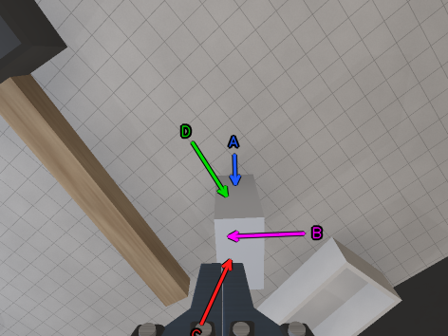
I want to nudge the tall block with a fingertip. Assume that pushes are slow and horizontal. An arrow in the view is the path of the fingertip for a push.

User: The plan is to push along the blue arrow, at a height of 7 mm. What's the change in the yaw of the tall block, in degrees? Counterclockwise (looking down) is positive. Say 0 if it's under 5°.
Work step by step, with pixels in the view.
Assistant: The push goes from [234, 155] to [235, 183].
In the view, it goes mostly down.
The center of mass is at [237, 227]. Projected to the push's height, it's at [235, 209].
The push's line passes through the center of mass.
Pushing down, through the center of mass, slides it with almost no turn.
Answer: 0
